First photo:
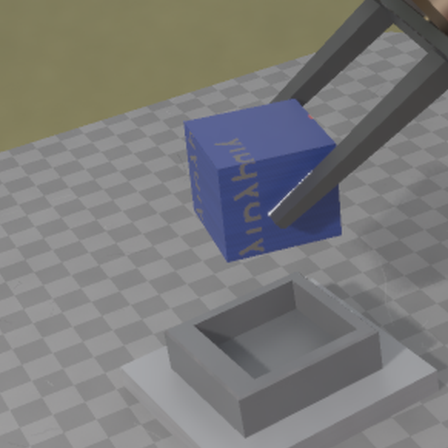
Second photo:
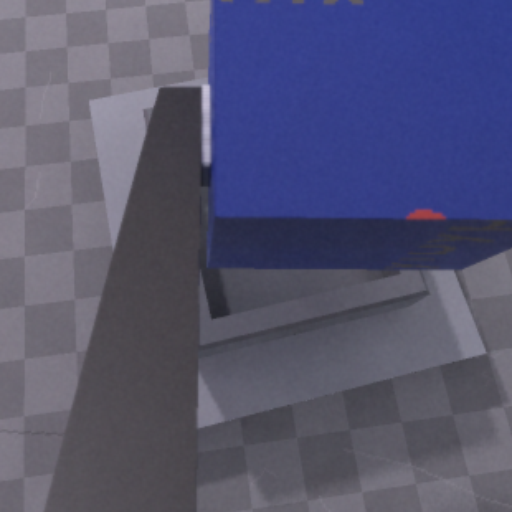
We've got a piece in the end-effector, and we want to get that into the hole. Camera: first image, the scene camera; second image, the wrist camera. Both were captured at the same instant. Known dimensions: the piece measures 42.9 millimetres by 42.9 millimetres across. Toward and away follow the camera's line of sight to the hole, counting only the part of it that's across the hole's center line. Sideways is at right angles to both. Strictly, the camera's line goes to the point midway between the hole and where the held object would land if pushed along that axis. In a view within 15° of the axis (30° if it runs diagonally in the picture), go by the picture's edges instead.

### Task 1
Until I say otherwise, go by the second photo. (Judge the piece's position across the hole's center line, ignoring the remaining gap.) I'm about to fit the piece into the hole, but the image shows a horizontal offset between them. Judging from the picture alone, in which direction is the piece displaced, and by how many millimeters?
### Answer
Right, 4.4 mm.
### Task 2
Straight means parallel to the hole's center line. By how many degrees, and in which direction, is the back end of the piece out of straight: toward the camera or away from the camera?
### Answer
3°, toward the camera
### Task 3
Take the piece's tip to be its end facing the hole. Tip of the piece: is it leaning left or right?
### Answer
Left.
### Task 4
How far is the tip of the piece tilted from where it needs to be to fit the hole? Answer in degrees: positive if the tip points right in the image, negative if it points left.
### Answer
-2°
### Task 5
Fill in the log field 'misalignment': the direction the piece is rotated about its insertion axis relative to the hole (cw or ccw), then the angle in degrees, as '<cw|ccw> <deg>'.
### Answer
cw 13
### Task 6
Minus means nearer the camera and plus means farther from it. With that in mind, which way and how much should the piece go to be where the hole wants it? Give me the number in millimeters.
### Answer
+2.1 mm
